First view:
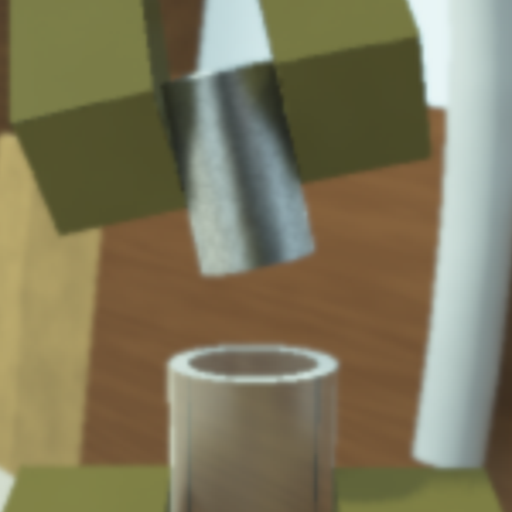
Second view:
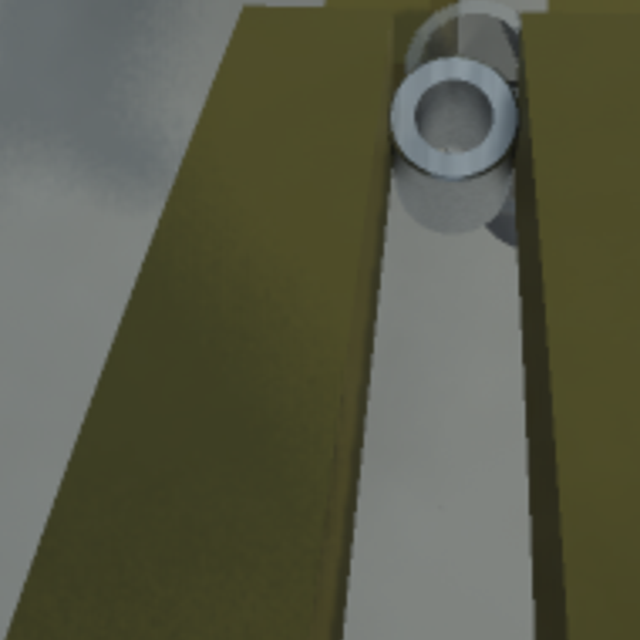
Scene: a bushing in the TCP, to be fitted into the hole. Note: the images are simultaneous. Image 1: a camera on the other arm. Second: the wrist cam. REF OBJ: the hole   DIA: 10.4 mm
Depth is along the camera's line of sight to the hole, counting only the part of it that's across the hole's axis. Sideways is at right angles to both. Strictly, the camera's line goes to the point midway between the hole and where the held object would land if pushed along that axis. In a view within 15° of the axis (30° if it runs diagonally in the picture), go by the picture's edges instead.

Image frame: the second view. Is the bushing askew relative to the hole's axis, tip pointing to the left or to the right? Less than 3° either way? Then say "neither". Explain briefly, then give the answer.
Tip at [452, 178]
10 mm back along its center line: [453, 144]
If it were straight, that would be at [427, 143]
The difference has a component of 21.8 px to the right
At about 12.37 px/mm, that's 21.8 / 12.37 = 1.8 mm
Its back end leans asin(1.8 / 10) = 10° that way, so its tip points to the left
Answer: Left
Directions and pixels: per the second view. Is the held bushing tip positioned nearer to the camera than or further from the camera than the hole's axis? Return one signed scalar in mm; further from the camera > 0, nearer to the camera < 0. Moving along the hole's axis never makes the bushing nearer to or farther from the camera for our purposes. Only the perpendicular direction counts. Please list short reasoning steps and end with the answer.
The second view: tip at [452, 178], hole at [472, 62]
The first view: tip at [258, 261], hole at [253, 362]
Let g be the gap along the axis, d the offset away from the second view's camera, and s the offset to the right in the second view
s ≈ -7.0 mm
In the second view it looks -8.4 mm out along the axis: 0.42 g + 0.91 d + 0.06 s = -8.4
In the first view it looks 9.0 mm out along the axis: 0.98 g - 0.19 d - 0.11 s = 9.0
Solving: g = 6.1 mm, d = -11.6 mm
Answer: -11.6
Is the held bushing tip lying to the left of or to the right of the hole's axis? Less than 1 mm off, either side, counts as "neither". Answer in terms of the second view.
Left
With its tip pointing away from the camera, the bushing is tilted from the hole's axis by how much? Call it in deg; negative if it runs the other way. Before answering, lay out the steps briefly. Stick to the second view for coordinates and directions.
Tip at [452, 178]
10 mm back along its center line: [453, 144]
If it were straight, that would be at [427, 143]
The difference has a component of 13.5 px nearer to the camera
At about 11.43 px/mm, that's 13.5 / 11.43 = 1.2 mm
Its back end leans asin(1.2 / 10) = 7° that way, so its tip points further from the camera
Answer: +7
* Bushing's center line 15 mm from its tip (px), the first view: [221, 94]
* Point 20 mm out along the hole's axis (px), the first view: [254, 107]
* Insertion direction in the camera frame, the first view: [0.00, 0.96, 0.29]
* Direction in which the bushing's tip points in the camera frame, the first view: [0.21, 0.94, 0.26]
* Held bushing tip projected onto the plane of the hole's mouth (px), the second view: [466, 198]
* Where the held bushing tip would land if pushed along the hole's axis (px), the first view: [257, 329]
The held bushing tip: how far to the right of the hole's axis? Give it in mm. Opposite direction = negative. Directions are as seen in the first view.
+0.4
